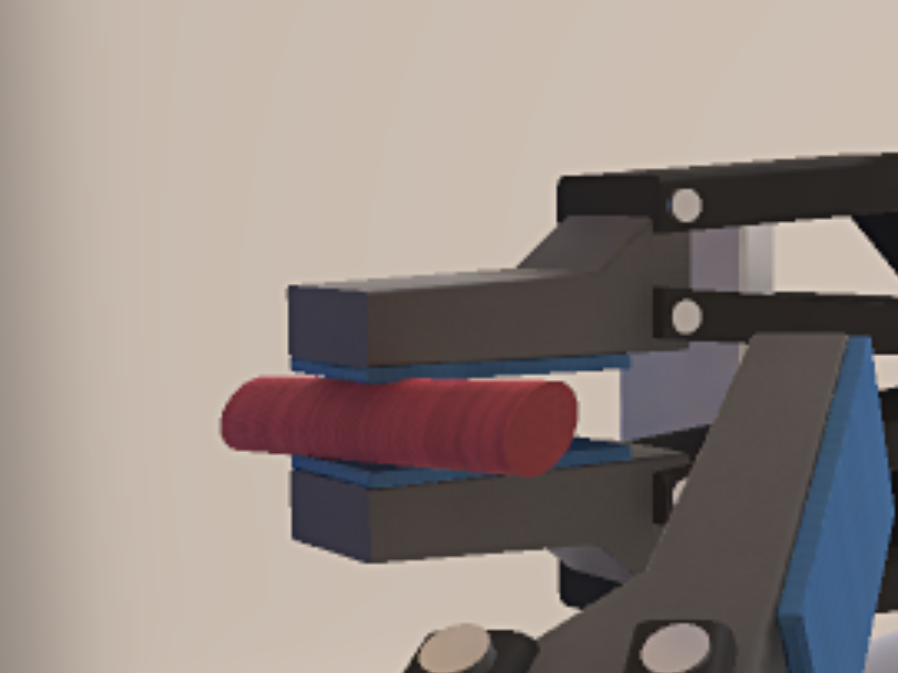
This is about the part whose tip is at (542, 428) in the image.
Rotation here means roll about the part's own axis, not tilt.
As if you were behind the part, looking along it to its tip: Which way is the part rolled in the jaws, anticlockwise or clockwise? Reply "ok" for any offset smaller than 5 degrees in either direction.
Anticlockwise

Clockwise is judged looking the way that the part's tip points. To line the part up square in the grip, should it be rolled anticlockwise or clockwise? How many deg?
32 degrees clockwise
